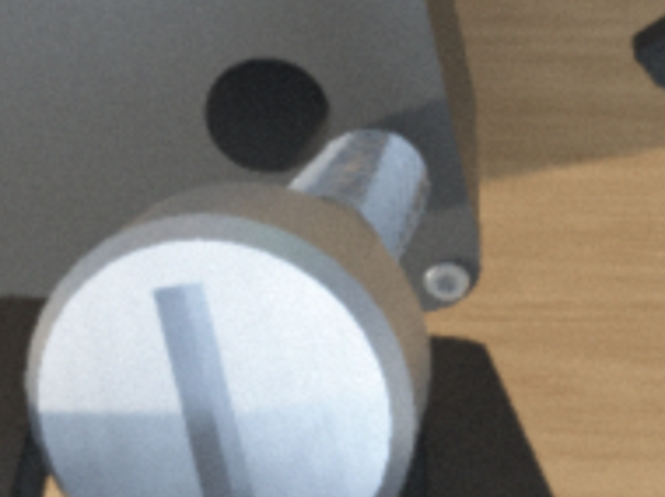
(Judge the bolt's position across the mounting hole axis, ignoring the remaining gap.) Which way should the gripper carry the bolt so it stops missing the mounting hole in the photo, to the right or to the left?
It should carry it to the left.
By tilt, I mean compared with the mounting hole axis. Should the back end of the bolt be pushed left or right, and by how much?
Right, 8.1°
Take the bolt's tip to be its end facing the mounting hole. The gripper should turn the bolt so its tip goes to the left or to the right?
So the tip goes to the left.
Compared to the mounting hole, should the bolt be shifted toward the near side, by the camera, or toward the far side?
Toward the near side, 5.2 mm.
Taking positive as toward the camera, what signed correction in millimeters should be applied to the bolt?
+5.2 mm
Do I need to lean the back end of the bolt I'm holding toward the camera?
No.
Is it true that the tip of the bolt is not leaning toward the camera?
Yes
